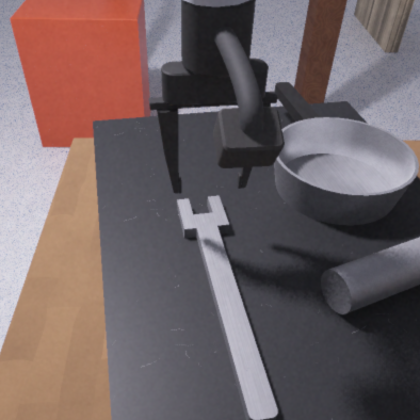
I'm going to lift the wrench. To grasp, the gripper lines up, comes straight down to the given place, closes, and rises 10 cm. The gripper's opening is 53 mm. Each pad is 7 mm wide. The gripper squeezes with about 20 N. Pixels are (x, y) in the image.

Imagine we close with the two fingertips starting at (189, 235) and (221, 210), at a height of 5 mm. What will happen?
A finger hits the wrench on the way in.
